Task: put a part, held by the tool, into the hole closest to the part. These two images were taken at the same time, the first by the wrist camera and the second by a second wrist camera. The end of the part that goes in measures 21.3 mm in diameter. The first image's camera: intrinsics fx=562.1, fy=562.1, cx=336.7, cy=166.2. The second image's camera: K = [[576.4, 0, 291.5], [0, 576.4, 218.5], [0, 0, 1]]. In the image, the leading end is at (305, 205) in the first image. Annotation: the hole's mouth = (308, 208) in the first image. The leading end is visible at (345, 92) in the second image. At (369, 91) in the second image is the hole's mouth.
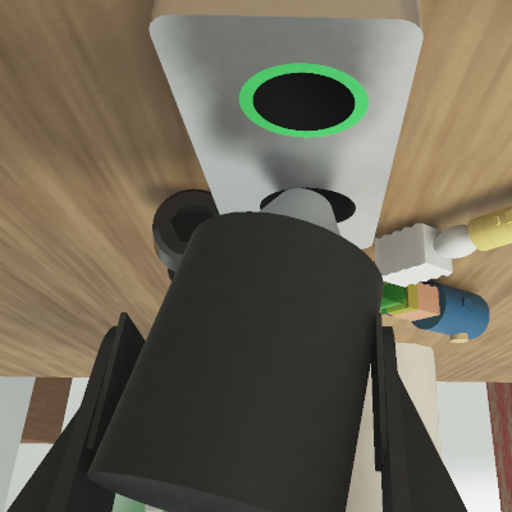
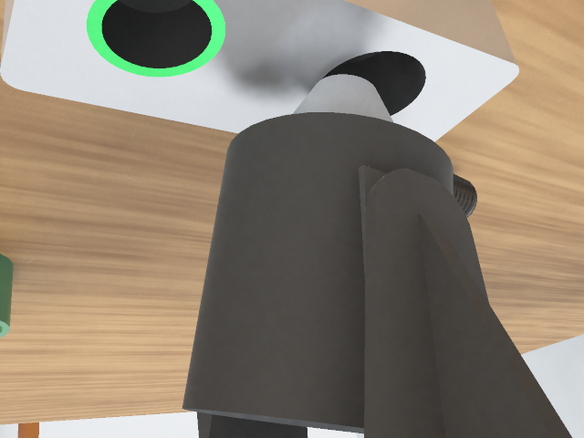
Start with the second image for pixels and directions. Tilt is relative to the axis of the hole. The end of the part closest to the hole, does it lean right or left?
It leans right.
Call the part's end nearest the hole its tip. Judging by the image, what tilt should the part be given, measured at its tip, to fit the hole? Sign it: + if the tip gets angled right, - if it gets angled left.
-16°
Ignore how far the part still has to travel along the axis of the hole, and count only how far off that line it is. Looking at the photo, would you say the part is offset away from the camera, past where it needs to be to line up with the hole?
No
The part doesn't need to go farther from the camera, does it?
Yes, it does.
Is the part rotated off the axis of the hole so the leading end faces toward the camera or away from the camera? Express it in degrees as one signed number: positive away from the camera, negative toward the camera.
-1
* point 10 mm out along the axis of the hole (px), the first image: (307, 246)
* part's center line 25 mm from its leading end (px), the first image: (277, 298)
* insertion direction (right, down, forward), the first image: [0.00, -0.88, 0.47]
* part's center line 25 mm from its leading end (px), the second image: (334, 204)
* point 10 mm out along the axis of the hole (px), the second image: (379, 129)
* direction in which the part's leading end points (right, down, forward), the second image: [0.12, -0.93, 0.35]
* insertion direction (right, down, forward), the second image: [-0.15, -0.89, 0.43]
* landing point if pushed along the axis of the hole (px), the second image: (343, 85)
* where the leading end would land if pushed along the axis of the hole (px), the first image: (305, 197)
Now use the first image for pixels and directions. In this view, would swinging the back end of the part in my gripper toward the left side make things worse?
Yes
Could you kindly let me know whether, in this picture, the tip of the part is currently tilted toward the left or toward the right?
The tip is tilted toward the right.
